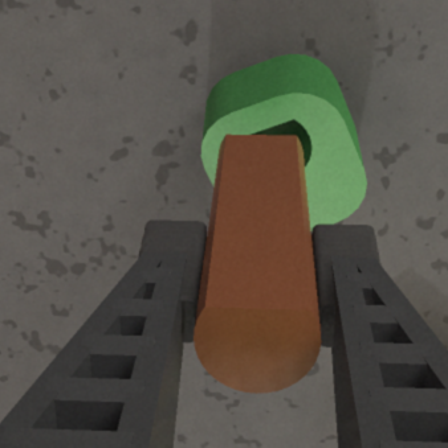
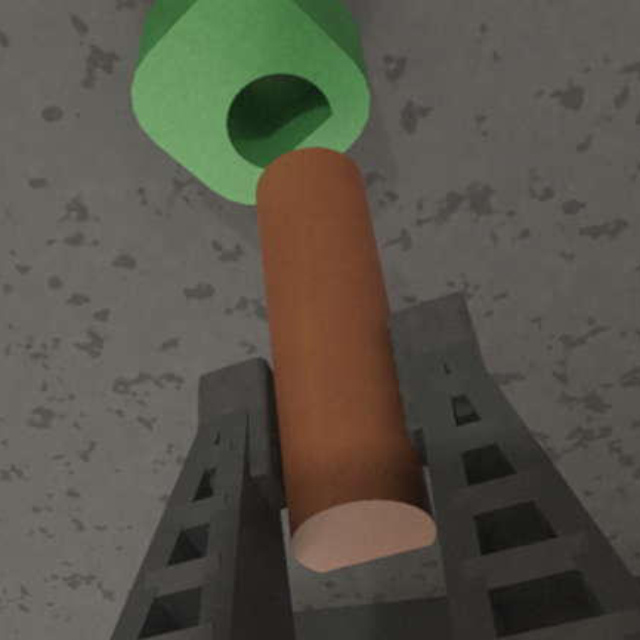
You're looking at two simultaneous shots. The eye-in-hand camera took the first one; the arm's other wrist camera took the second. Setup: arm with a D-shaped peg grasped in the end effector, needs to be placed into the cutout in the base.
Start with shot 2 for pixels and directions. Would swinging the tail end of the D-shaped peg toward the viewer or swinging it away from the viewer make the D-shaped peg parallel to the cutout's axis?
toward
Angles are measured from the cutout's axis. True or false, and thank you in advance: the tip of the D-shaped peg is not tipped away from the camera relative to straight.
True
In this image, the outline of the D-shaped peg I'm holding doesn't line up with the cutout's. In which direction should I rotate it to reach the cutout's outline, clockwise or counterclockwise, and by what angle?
Counterclockwise, 22.5°.
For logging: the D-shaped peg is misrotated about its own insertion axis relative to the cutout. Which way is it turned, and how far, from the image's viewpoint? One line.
clockwise 22.5 degrees
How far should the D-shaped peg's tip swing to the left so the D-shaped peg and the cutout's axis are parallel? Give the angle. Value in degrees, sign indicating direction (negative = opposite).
-3.4
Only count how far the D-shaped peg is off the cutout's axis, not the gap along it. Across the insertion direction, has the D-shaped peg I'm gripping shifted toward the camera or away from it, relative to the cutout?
It has shifted away from the camera.
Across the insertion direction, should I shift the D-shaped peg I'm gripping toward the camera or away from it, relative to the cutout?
I should shift it toward the camera.
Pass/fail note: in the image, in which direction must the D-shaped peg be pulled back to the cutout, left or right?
Left
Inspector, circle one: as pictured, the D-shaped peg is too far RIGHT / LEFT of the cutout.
Right
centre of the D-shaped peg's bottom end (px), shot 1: (260, 157)
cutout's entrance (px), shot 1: (271, 148)
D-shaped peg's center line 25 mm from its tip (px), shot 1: (259, 219)
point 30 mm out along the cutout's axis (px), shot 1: (274, 239)
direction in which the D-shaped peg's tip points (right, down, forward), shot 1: [0.05, -0.32, 0.94]
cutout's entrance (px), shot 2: (279, 123)
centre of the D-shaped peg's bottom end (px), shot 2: (309, 191)
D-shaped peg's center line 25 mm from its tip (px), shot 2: (329, 319)
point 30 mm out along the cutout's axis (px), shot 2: (283, 241)
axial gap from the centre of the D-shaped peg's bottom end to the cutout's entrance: 12 mm
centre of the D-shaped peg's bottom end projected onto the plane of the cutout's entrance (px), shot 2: (306, 147)
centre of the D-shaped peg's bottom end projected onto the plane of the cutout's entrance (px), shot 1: (260, 125)
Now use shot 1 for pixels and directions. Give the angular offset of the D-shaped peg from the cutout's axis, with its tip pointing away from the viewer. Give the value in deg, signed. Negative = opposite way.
8.0
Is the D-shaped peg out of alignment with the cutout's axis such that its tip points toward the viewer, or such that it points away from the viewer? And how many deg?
8.0° away
